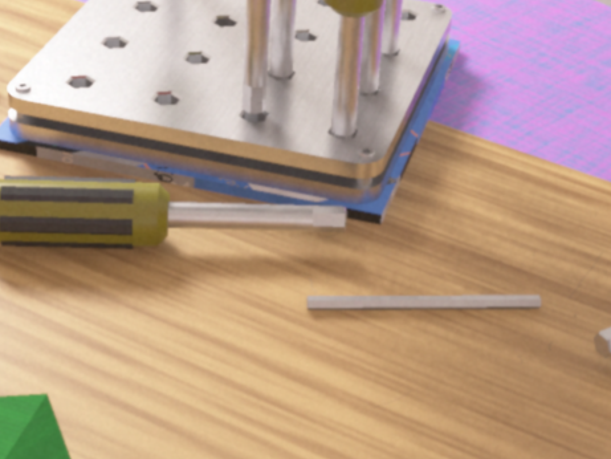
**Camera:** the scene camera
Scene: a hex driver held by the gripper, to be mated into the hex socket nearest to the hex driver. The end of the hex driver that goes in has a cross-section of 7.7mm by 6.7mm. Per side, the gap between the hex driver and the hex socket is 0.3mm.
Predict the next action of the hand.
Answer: It's lined up and straight, so slide it straight in.
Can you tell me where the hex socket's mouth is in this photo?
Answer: x=254, y=114
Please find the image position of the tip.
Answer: x=253, y=109
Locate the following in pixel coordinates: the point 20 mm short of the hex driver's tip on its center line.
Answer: x=256, y=53
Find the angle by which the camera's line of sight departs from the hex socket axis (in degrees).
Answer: 60
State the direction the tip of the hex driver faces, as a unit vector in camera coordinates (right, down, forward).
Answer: [-0.09, 0.86, 0.50]
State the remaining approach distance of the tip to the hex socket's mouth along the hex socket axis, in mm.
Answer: 1.9 mm
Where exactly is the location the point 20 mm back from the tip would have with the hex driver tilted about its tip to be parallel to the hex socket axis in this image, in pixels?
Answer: x=256, y=53
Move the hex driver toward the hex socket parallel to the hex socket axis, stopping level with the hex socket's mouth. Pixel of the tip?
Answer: x=253, y=114
